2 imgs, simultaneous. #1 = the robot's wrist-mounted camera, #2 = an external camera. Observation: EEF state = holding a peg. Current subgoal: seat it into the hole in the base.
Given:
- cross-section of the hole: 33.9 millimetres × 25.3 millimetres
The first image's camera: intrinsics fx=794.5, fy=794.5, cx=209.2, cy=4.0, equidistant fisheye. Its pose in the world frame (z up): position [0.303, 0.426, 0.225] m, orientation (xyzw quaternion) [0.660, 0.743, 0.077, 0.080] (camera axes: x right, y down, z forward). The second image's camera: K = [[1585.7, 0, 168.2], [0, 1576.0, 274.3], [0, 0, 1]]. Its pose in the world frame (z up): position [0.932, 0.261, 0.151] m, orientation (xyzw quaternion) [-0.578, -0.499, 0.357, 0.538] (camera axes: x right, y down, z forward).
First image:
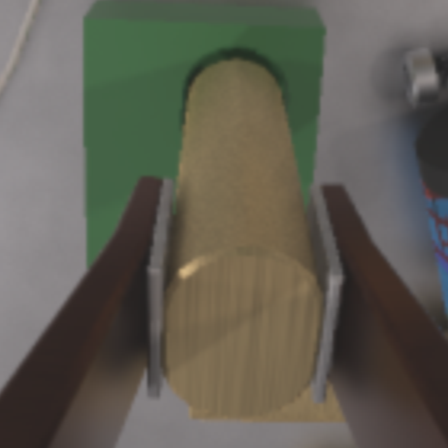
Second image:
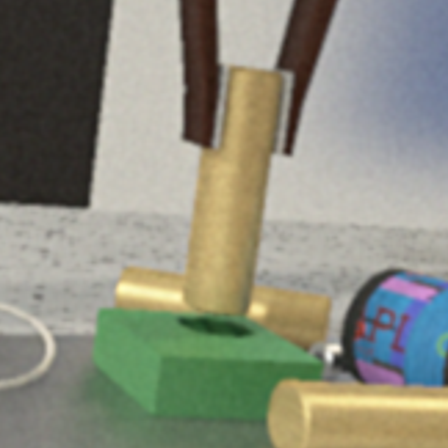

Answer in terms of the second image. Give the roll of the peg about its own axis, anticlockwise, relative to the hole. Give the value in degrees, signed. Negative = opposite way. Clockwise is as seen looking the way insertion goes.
-0.3

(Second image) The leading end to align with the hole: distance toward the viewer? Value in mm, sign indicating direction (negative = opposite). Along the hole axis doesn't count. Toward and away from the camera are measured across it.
1

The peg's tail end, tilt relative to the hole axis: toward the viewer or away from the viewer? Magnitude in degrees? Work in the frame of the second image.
0.0°
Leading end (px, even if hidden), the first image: [234, 119]
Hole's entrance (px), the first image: [234, 113]
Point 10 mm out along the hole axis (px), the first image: [235, 127]
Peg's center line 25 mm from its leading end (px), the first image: [235, 160]
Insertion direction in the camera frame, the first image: [0.02, -0.22, 0.98]
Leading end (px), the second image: [215, 307]
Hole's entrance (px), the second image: [214, 326]
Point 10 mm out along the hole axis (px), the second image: [218, 300]
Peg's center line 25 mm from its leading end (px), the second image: [224, 242]
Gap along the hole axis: 7 mm
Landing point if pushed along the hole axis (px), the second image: [213, 325]
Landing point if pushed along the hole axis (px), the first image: [233, 109]
